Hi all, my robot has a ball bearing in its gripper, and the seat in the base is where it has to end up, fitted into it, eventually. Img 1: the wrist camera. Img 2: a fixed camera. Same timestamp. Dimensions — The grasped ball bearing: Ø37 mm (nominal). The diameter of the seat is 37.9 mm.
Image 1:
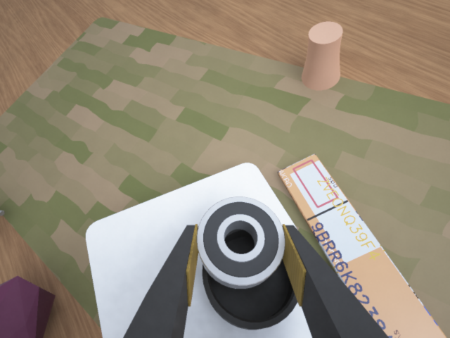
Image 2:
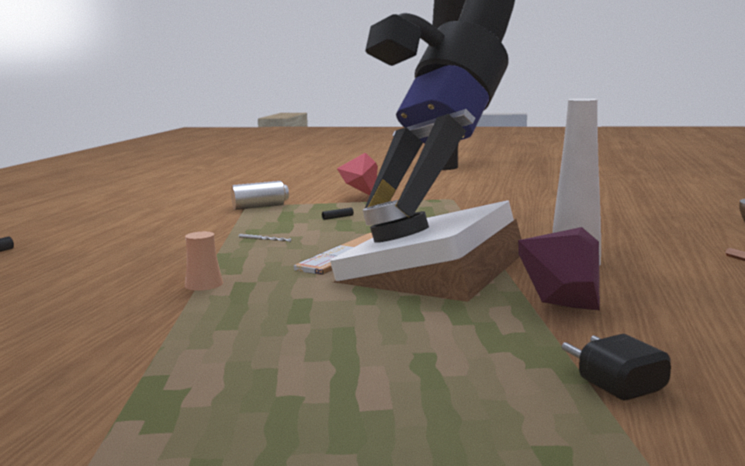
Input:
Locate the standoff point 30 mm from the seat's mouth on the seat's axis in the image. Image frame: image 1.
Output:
[260, 251]
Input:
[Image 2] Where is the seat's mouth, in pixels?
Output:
[397, 219]
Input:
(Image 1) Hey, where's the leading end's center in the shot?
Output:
[239, 244]
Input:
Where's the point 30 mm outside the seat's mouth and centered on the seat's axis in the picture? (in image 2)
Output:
[386, 181]
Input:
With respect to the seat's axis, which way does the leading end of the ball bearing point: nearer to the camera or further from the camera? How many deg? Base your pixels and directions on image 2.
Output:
1.3 degrees nearer
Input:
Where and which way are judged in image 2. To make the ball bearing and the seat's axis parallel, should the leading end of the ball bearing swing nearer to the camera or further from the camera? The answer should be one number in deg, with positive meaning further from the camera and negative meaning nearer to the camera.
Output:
1.3
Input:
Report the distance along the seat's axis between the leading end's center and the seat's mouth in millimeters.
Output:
3 mm
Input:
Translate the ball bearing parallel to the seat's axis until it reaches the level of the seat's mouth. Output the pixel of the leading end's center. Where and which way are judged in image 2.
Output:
[391, 222]
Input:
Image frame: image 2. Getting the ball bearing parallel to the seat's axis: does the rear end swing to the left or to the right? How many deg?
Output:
1.6 degrees left
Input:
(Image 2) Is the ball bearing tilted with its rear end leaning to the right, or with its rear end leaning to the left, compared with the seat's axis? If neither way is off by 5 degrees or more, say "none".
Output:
none
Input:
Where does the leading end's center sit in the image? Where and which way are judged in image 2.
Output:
[390, 219]
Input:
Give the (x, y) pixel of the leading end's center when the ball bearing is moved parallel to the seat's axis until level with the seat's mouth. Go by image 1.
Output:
[238, 246]
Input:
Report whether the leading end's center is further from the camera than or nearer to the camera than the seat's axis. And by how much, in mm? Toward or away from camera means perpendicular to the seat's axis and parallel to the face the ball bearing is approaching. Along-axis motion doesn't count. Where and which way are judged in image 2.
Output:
11 mm nearer
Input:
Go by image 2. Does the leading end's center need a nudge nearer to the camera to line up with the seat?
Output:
no
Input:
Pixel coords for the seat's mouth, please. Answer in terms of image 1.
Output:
[252, 270]
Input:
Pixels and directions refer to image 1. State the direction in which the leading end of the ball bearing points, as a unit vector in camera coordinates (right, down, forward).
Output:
[0.00, 0.52, 0.86]
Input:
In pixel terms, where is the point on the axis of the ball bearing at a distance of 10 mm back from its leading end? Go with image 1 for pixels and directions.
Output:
[240, 238]
